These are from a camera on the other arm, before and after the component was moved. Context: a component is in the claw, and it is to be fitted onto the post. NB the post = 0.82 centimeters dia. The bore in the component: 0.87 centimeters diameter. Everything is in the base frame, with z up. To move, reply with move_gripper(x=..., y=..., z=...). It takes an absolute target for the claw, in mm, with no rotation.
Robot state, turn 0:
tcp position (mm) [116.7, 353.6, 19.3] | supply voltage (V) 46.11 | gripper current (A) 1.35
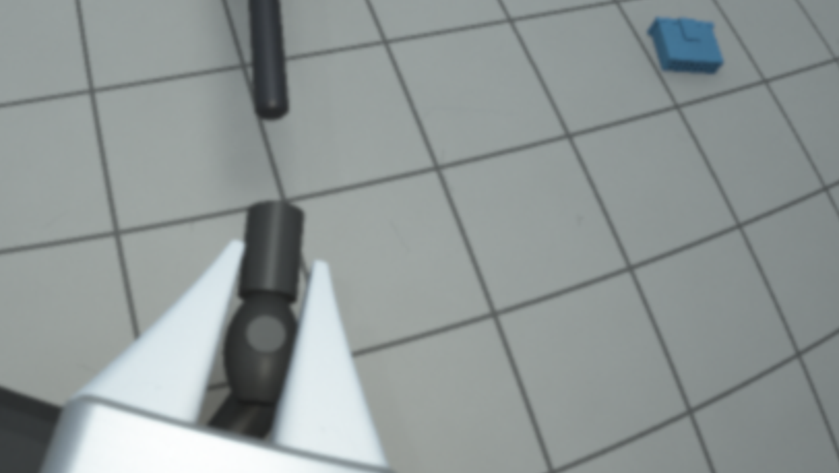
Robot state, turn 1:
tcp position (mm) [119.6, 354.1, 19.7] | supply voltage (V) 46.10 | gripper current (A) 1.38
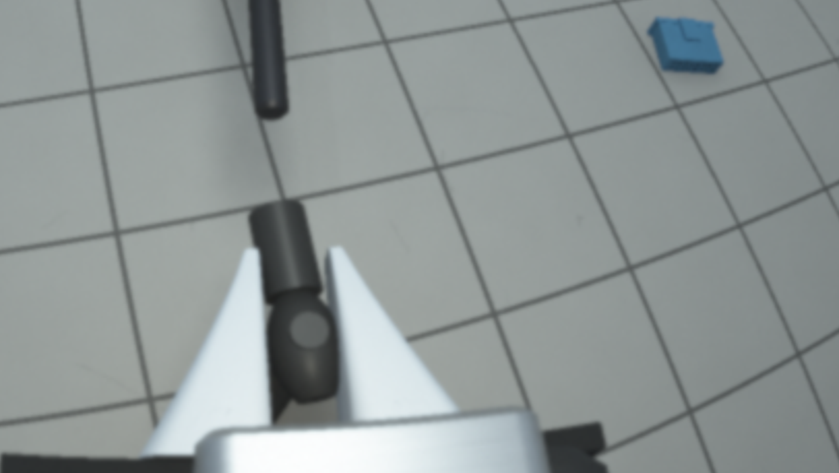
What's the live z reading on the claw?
19.7

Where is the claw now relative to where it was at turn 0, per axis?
[2.9, 0.5, 0.4]
